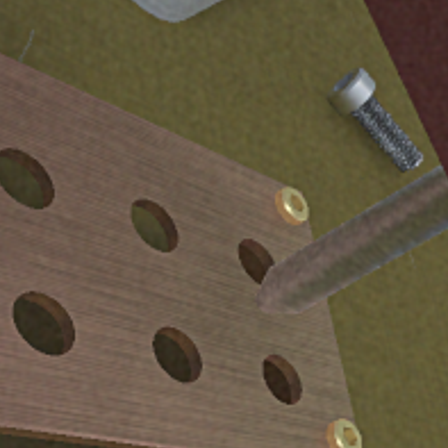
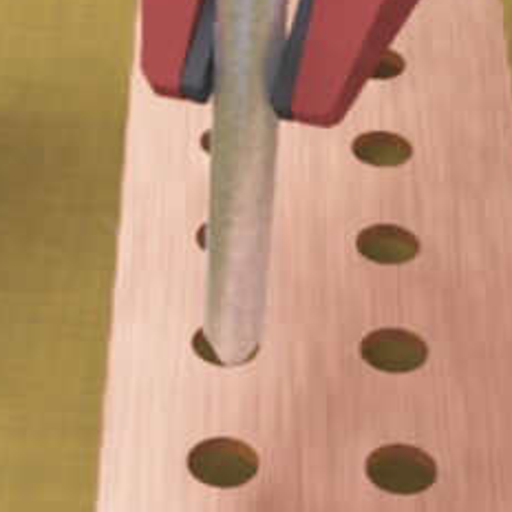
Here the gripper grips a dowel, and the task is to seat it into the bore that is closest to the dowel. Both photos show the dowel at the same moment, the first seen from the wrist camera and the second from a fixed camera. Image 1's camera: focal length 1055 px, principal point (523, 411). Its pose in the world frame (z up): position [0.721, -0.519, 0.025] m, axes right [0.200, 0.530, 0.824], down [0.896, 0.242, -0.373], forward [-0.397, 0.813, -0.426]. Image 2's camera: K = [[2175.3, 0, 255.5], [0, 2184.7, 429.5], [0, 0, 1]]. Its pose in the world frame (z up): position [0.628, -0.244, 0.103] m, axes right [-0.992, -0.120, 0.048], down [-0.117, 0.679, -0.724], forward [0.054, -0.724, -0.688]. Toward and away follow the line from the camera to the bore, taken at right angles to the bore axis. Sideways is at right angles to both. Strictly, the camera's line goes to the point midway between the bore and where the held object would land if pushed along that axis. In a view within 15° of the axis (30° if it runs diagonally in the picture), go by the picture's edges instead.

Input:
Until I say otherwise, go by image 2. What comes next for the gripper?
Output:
It's lined up and straight, so guide it straight in.

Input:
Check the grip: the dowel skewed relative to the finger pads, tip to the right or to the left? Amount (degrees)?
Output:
4° left
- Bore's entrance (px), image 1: (177, 354)
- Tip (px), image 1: (263, 302)
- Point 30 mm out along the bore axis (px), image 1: (337, 262)
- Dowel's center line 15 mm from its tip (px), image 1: (347, 253)
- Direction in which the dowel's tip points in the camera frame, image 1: [-0.82, 0.37, 0.42]
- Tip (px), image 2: (232, 356)
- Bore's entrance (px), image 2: (223, 462)
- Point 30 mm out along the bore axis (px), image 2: (233, 262)
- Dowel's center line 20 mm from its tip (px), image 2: (240, 214)
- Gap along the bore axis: 16.7 mm
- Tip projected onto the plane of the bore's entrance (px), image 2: (226, 463)
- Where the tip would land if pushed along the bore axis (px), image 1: (178, 352)
